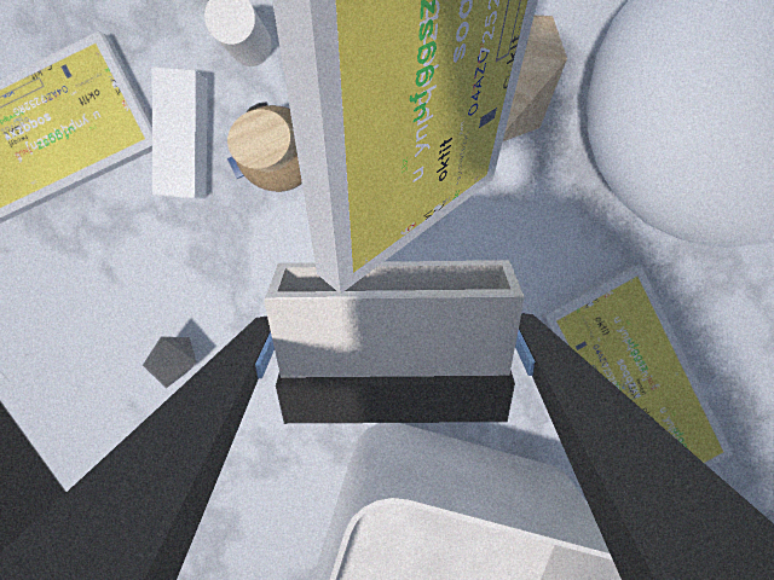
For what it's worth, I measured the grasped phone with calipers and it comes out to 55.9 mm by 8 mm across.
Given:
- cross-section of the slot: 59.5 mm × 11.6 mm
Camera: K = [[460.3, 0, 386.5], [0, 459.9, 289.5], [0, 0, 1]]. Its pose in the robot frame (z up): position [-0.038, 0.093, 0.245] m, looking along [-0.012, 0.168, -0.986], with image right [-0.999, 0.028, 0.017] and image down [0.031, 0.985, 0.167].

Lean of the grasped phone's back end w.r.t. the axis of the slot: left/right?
right

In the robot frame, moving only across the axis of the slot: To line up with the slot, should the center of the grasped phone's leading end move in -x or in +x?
+x

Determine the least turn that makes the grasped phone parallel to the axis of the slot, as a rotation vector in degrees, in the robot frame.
[17, 1, 1]

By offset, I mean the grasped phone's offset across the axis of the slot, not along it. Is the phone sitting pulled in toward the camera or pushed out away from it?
Pushed out away from the camera, 3.2 mm.

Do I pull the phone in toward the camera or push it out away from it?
Pull it in toward the camera, 3.2 mm.

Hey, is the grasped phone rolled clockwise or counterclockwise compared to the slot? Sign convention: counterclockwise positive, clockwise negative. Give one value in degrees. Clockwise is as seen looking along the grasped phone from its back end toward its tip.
46

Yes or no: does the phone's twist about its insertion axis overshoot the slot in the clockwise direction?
No

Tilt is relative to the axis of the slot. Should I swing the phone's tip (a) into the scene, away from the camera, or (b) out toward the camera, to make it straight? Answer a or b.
b

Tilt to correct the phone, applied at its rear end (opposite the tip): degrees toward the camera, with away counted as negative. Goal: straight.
-17°

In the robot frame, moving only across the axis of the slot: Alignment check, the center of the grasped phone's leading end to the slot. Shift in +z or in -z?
+z

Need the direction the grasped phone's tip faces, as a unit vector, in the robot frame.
[0.03, 0.73, -0.68]

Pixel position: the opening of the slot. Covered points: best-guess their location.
(393, 277)

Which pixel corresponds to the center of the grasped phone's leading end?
(412, 225)

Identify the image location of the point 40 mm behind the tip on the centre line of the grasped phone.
(426, 69)

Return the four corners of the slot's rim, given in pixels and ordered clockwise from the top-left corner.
(285, 267), (501, 264), (511, 289), (277, 291)

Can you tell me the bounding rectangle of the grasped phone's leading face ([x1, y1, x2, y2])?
[324, 173, 486, 291]

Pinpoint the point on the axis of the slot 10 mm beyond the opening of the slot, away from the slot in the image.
(393, 244)

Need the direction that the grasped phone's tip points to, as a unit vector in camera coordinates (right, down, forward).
[-0.02, 0.61, 0.79]

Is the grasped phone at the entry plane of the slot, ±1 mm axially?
no

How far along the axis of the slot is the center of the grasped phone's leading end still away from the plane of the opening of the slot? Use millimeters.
13.7 mm

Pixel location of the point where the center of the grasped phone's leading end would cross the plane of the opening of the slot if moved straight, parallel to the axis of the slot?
(412, 271)
